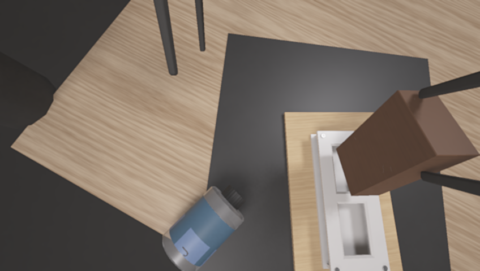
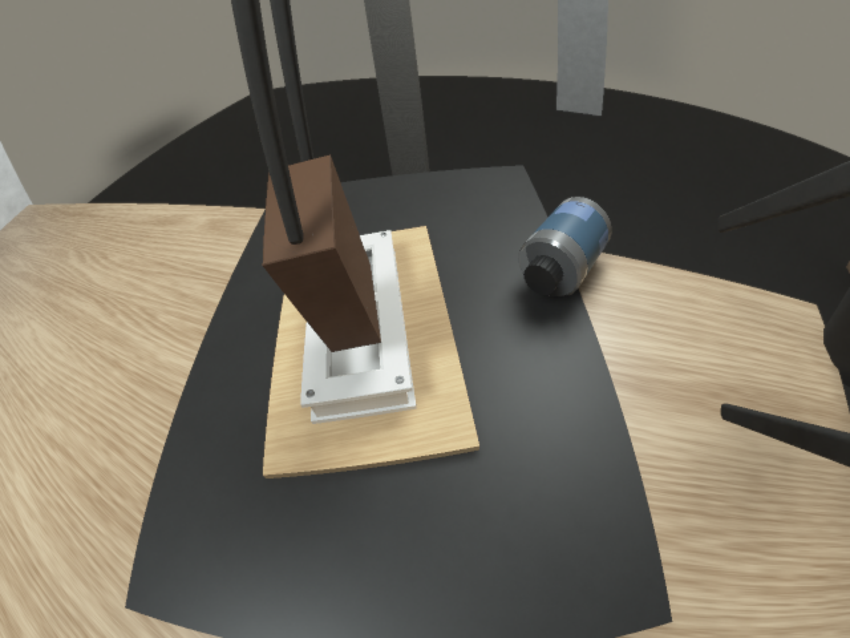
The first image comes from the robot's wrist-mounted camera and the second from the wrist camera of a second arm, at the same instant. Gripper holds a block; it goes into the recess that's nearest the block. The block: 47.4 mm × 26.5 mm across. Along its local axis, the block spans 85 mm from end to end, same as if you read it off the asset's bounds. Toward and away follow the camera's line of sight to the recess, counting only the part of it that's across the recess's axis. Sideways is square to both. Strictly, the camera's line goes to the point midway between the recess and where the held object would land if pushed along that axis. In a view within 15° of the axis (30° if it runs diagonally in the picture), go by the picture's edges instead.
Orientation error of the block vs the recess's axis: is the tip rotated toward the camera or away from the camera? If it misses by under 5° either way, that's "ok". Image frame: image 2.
Away

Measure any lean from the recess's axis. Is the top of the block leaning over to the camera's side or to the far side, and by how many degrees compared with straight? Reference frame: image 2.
To the camera's side, 17.8 degrees.

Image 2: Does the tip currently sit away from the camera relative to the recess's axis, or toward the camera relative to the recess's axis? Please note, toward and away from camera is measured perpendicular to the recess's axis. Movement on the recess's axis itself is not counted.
Away

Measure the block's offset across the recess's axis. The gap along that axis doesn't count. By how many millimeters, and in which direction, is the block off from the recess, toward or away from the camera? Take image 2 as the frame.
3.1 mm away from the camera

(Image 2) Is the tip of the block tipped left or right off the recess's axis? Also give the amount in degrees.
Right, 5.8°
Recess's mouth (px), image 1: (347, 167)
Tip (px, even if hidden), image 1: (355, 171)
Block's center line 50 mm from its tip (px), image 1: (393, 146)
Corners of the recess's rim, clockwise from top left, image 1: (332, 145), (357, 145), (363, 191), (337, 191)
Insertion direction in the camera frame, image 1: [-0.05, 0.21, 0.98]
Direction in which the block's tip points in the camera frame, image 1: [-0.08, 0.51, 0.85]
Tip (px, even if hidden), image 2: (352, 307)
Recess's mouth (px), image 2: (353, 337)
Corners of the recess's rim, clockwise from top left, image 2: (331, 311), (375, 303), (379, 367), (329, 375)
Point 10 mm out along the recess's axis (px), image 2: (349, 325)
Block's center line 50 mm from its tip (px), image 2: (324, 256)
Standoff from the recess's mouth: 19.1 mm
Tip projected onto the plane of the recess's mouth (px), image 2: (359, 331)
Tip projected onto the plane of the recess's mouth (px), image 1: (344, 171)
